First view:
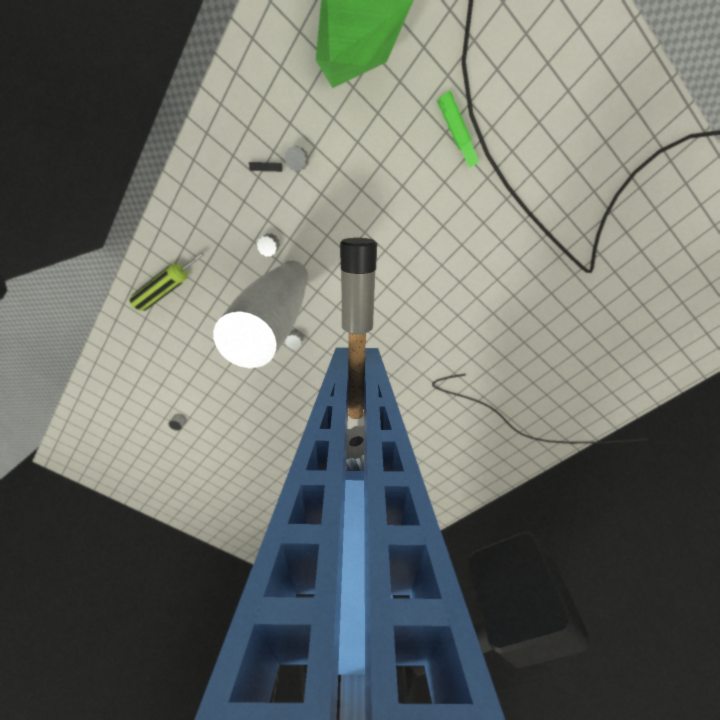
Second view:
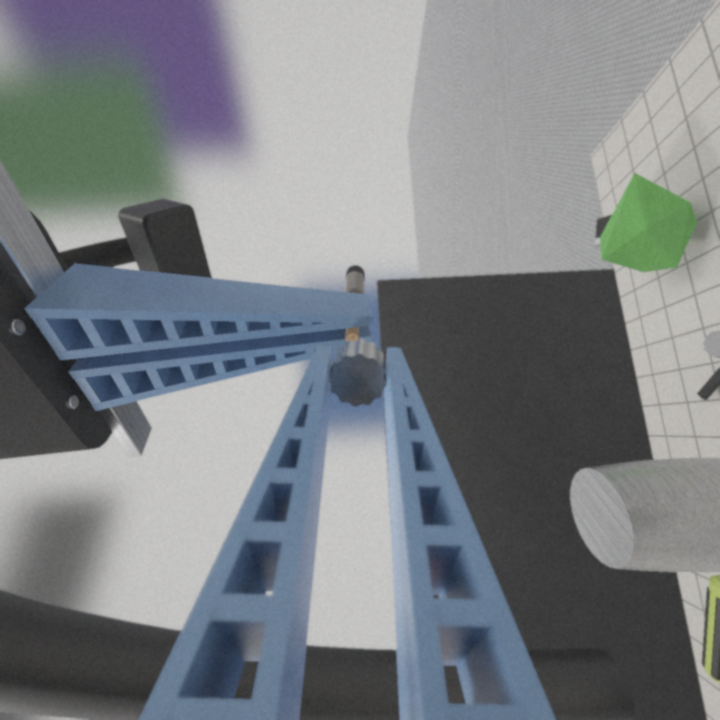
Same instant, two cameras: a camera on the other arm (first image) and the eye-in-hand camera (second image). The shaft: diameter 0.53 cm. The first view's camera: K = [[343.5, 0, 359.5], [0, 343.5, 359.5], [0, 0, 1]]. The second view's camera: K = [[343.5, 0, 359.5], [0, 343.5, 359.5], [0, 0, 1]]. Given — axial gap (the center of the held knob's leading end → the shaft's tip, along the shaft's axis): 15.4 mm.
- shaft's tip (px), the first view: (355, 414)
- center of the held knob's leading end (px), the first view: (356, 441)
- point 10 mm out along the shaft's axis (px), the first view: (355, 436)
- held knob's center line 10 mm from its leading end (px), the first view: (363, 460)
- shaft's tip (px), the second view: (352, 338)
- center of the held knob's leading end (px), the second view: (359, 363)
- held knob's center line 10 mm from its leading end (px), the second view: (358, 375)
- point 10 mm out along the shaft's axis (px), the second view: (351, 354)
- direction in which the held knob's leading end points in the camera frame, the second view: [0.05, -0.38, 0.93]
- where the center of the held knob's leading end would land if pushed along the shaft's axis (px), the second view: (360, 338)
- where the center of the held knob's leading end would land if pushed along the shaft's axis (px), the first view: (356, 408)

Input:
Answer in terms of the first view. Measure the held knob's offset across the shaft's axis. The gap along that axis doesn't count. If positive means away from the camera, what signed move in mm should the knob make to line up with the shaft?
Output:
-3.2 mm

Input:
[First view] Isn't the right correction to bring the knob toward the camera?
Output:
Yes

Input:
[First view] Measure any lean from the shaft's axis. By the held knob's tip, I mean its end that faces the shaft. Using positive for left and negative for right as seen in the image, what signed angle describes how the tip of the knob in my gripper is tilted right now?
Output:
17°

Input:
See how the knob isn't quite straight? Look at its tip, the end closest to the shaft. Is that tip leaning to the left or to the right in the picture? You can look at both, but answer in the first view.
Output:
Left

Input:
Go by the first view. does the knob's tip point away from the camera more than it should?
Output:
yes

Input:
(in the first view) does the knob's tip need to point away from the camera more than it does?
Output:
no

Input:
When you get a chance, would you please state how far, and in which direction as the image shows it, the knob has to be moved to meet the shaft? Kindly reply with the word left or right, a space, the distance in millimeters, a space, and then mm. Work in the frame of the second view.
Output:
left 3.2 mm

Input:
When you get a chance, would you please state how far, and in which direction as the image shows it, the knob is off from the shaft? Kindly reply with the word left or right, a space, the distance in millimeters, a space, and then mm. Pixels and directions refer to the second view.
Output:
right 3.2 mm
